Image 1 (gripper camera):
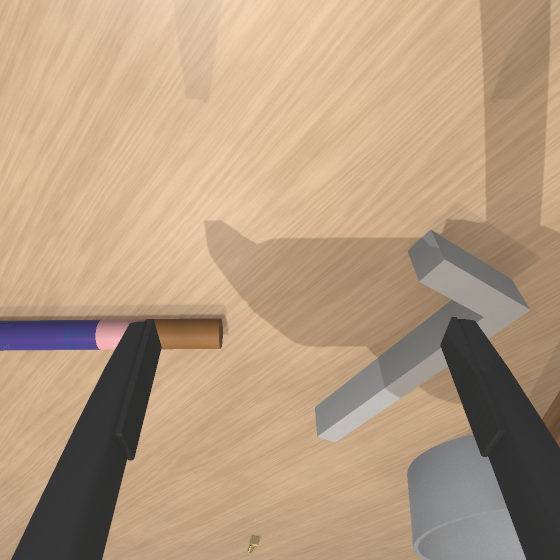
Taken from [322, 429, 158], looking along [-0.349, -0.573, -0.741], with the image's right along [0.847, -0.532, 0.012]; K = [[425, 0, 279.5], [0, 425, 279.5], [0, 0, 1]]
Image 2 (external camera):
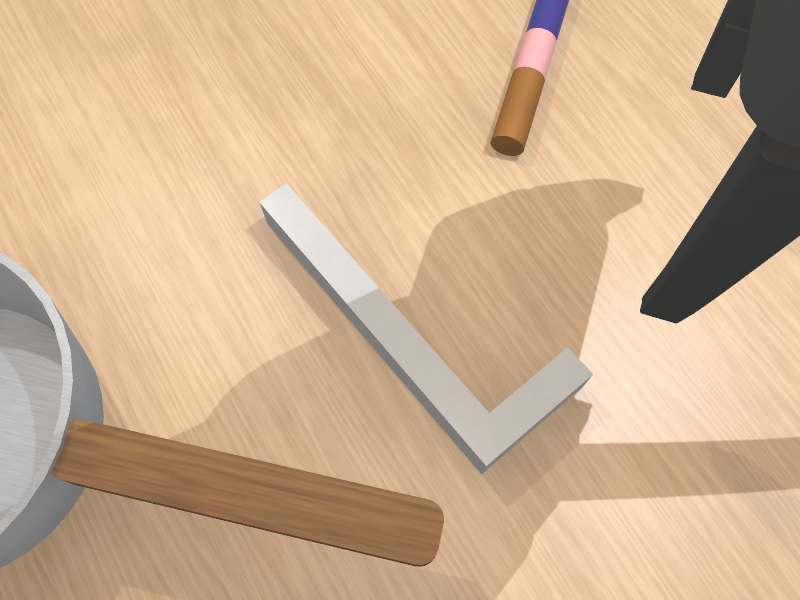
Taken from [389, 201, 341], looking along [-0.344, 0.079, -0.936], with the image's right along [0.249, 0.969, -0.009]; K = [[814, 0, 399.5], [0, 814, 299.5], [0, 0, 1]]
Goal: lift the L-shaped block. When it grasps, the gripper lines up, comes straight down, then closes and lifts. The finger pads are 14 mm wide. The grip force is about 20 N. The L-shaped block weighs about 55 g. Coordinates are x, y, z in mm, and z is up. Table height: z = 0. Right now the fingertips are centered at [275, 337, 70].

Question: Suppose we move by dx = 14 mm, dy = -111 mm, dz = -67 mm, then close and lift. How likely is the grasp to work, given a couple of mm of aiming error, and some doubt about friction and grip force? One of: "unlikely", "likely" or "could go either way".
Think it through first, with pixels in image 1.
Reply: Open fingertips: [335, 342] and [494, 341]
Their height above the table: 3 mm
Way in: clear.
The fingers overlap it by 19 mm from their tips.
Width at the pads: 25 mm
Once gripped, the pads press on it head-on.
Weight: about 55 g
Center of mass: [412, 350], 6 mm horizontally from the middle of where it's gripped
The pads can hold that.
Answer: likely

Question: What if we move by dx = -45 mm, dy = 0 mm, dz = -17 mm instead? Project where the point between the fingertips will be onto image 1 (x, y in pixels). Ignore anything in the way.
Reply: [198, 339]

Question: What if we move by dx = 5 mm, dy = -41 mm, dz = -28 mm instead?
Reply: [357, 331]

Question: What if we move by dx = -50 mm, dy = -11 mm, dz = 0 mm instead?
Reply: [201, 396]

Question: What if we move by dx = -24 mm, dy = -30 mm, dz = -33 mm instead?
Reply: [284, 331]
